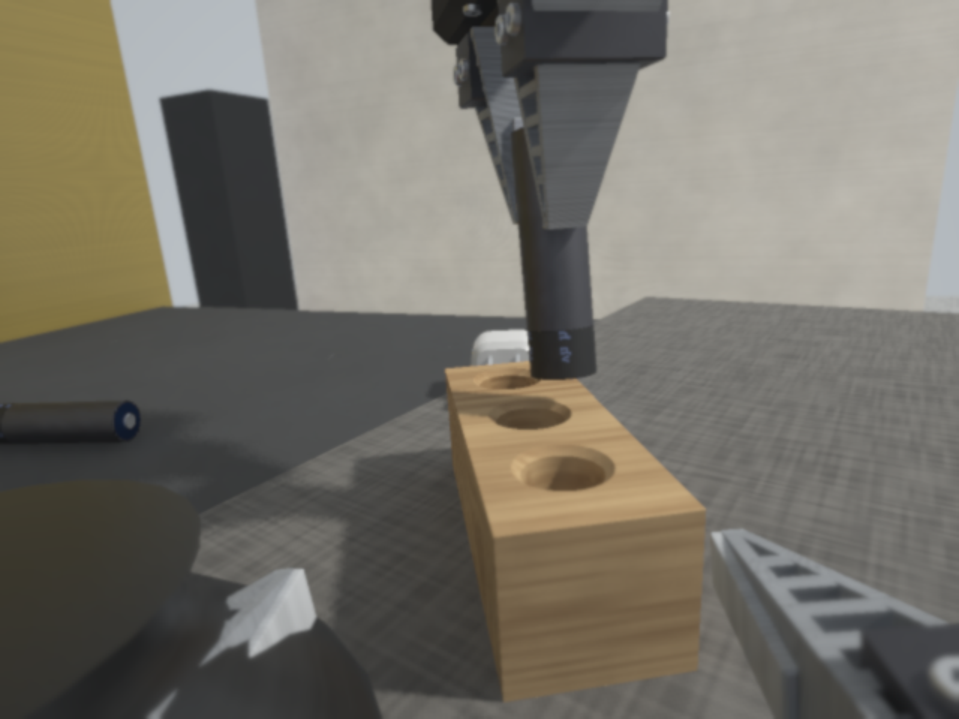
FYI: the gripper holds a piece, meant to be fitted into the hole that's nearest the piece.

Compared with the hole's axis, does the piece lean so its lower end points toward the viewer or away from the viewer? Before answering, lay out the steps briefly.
If it were straight, the piece would be seen about 72° from end-on
It's seen about 80° from end-on
Its upper end leans 80 - 72 = 8° away from the viewer, so its lower end points toward the viewer
So: toward

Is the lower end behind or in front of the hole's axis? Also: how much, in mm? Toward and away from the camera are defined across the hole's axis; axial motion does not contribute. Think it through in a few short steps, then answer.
Lower end at (563, 374), hole at (529, 413)
Gap along the axis ≈ 9.7 mm
Pushed straight in, it lands at (564, 407)
Its miss has a component of 5.3 px away from the viewer
Scale that way ≈ 1.3 px/mm
Offset = 5.3 / 1.3 = 4.1 mm
So: 4.1 mm behind

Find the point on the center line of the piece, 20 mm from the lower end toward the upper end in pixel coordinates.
(558, 302)

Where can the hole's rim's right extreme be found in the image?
(564, 412)

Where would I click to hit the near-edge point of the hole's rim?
(529, 426)

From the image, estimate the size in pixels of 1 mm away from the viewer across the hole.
1.3

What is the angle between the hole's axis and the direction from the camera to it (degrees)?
69

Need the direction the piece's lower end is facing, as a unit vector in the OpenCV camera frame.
[0.10, 0.99, 0.14]

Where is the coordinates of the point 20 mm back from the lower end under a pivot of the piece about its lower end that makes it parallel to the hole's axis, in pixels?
(562, 303)

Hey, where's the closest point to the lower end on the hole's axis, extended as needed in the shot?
(528, 380)
